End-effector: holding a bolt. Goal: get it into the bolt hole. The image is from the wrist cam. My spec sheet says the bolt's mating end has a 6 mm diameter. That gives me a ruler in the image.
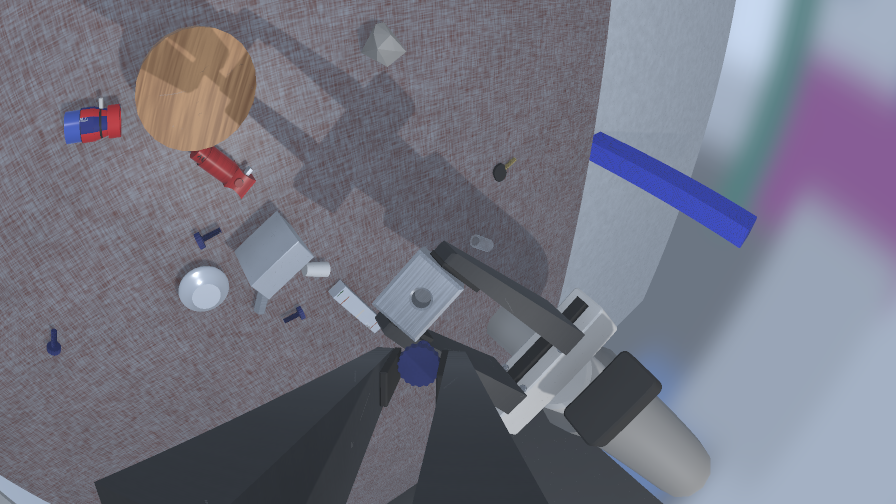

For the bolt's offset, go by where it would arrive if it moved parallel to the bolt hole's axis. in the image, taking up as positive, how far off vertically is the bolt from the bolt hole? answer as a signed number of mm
-18 mm
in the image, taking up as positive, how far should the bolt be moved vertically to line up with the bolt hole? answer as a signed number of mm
+18 mm
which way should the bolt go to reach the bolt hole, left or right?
left
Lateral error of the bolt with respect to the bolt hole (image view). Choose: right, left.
Right
